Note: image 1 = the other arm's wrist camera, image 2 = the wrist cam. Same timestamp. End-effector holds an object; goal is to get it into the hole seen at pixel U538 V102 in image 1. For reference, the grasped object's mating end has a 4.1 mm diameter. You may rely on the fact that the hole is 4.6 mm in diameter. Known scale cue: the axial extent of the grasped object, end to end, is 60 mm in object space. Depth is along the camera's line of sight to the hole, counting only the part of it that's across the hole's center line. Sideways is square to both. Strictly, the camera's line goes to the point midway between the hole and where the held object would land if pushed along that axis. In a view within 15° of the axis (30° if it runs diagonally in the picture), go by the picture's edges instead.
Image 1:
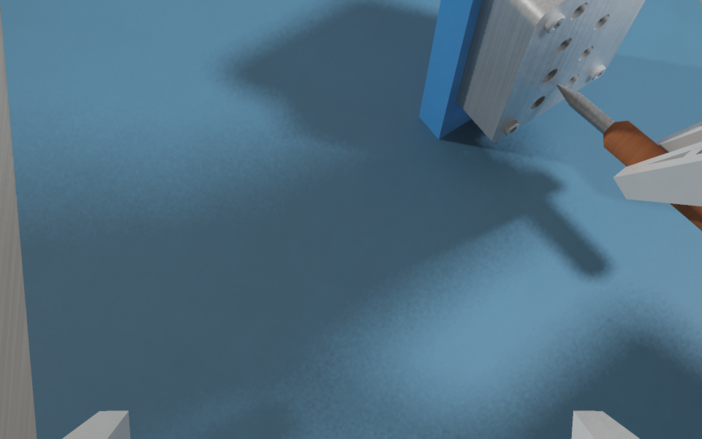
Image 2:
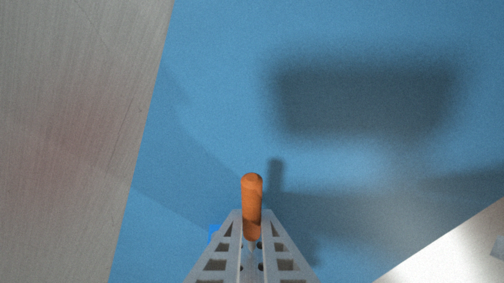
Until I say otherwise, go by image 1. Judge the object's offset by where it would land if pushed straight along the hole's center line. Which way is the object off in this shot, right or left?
It's off to the right.

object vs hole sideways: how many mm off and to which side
6.5 mm, right

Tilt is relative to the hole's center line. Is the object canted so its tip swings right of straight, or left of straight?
Left

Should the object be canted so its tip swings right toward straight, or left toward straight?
Right

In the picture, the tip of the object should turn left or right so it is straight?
right
